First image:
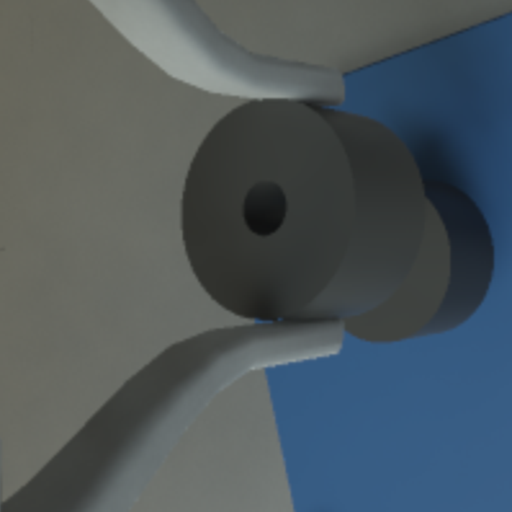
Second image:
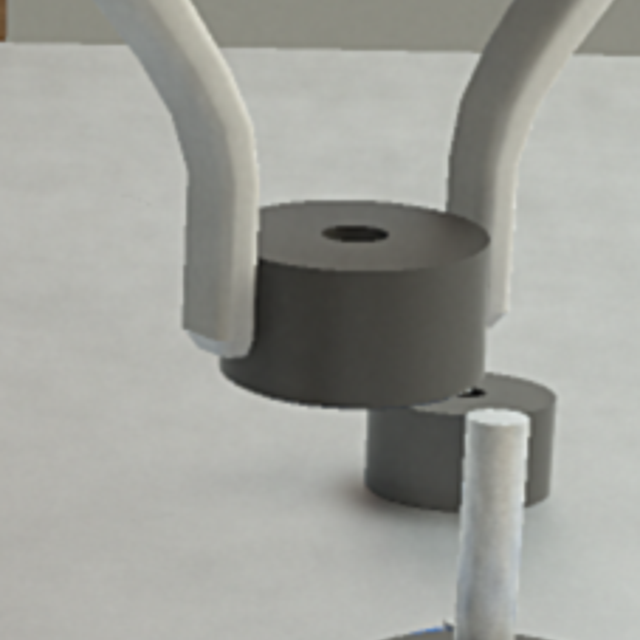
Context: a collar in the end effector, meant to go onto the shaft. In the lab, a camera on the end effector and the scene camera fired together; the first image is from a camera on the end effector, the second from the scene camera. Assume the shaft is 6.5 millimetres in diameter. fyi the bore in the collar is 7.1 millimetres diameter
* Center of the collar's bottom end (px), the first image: [342, 215]
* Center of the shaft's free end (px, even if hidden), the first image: [264, 267]
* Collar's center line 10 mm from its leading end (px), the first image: [291, 210]
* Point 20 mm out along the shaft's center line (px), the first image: [156, 275]
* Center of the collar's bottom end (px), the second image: [352, 369]
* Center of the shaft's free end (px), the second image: [498, 417]
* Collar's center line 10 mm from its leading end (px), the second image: [354, 278]
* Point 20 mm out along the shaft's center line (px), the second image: [509, 228]
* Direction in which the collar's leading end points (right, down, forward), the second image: [-0.05, 0.93, 0.35]
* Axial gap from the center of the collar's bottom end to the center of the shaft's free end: 0.24 cm
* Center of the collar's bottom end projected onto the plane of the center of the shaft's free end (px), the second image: [351, 391]
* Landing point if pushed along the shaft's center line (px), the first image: [353, 215]
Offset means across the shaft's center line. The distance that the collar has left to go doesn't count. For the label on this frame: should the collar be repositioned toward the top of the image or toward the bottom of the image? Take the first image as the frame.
Bottom
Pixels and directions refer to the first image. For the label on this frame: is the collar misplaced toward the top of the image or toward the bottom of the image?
Top
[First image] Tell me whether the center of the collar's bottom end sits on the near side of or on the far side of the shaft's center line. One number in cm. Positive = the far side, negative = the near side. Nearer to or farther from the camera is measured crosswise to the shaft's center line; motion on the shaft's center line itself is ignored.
-1.57
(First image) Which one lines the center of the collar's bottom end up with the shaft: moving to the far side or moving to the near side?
Far side
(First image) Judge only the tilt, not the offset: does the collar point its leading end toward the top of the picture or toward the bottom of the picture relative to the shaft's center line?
Down
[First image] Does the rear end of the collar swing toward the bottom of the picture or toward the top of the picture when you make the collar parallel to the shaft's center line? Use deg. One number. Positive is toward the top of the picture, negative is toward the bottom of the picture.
-4
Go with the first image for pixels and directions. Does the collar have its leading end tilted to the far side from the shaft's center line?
No
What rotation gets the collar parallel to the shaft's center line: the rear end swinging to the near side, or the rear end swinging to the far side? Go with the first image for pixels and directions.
Near side
